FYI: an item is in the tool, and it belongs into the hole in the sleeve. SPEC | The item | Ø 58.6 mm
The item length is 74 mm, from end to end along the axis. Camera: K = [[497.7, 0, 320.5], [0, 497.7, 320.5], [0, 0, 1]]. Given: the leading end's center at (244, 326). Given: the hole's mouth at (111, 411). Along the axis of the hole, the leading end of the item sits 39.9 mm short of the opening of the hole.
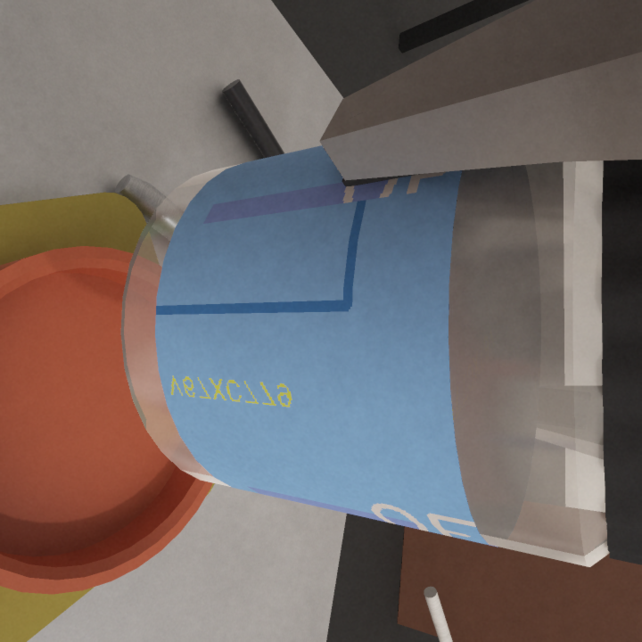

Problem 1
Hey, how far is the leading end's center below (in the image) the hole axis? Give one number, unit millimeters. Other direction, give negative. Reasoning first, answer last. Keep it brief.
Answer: Leading end at (244, 326), hole at (111, 411)
Gap along the axis ≈ 39.9 mm
Pushed straight in, it lands at (126, 335)
Its miss has a component of 76.0 px up in the image
Scale that way ≈ 4.24 px/mm
Offset = 76.0 / 4.24 = 17.9 mm
Answer: -17.9
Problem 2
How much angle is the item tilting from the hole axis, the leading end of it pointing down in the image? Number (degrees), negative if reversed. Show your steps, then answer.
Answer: Leading end at (244, 326)
50 mm back along its center line: (516, 326)
If it were straight, that would be at (509, 306)
The difference has a component of 17.4 px down in the image
At about 7.18 px/mm, that's 17.4 / 7.18 = 2.4 mm
Its tail end leans asin(2.4 / 50) = 3° that way, so its leading end points up in the image
Answer: -3
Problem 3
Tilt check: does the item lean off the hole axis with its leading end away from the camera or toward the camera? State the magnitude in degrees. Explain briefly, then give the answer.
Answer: If it were straight, the item would be seen about 45° from end-on
It's seen about 50° from end-on
Its tail end leans 50 - 45 = 5° away from the camera, so its leading end points toward the camera
Answer: Toward, 5 degrees
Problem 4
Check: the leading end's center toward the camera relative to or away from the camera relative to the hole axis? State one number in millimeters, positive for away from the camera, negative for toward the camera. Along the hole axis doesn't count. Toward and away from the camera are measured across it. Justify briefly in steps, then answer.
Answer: Leading end at (244, 326), hole at (111, 411)
Gap along the axis ≈ 39.9 mm
Pushed straight in, it lands at (126, 335)
Its miss has a component of 12.0 px away from the camera
Scale that way ≈ 3.87 px/mm
Offset = 12.0 / 3.87 = 3.1 mm
Answer: +3.1
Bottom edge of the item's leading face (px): (237, 468)
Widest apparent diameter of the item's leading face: 288 px
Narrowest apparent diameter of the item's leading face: 194 px
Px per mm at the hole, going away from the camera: 4.0
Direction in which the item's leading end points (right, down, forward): [-0.85, 0.01, 0.52]
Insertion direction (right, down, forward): [-0.81, 0.06, 0.59]
